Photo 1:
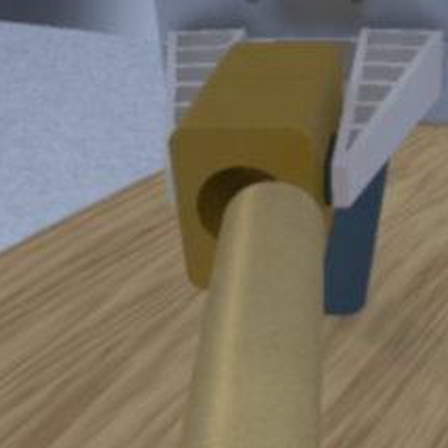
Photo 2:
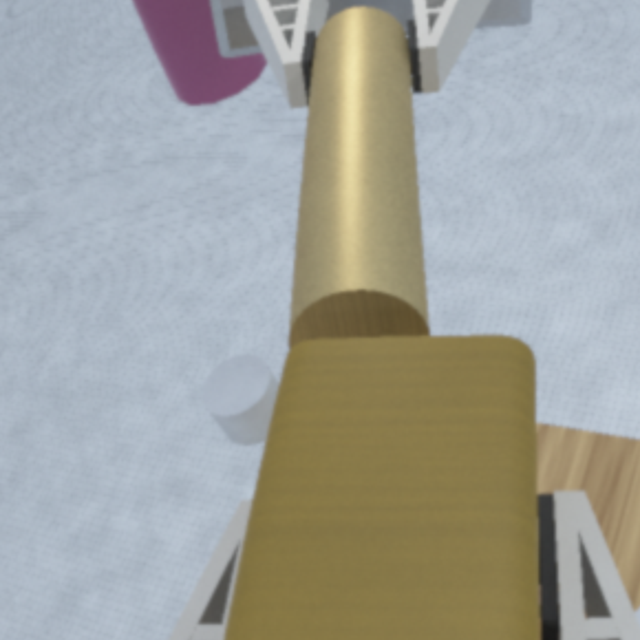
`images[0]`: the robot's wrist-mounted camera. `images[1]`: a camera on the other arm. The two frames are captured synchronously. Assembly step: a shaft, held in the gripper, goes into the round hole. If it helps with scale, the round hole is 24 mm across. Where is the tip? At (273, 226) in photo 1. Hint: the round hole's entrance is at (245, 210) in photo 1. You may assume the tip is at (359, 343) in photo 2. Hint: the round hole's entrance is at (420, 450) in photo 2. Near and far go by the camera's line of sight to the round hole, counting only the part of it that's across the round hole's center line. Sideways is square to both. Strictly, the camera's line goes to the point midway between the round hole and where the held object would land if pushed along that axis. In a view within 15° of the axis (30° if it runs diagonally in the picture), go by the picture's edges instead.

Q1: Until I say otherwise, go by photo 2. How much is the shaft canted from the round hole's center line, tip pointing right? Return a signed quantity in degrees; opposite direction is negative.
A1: 7
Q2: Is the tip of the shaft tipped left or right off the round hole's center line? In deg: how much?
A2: right, 7°
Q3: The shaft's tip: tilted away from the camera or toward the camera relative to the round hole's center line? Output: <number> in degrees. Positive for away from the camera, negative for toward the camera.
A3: 1
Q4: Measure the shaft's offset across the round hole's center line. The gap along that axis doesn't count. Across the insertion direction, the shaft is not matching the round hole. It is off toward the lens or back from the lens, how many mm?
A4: Toward the lens, 3.4 mm.
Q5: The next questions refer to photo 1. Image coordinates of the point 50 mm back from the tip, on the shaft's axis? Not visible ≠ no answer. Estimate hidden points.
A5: (258, 360)
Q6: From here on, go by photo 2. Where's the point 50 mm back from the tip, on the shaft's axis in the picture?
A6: (359, 167)
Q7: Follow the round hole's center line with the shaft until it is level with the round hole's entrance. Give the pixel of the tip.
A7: (345, 424)
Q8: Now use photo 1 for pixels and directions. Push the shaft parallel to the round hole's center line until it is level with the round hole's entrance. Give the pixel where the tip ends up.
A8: (286, 189)
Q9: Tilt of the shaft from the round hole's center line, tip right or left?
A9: left
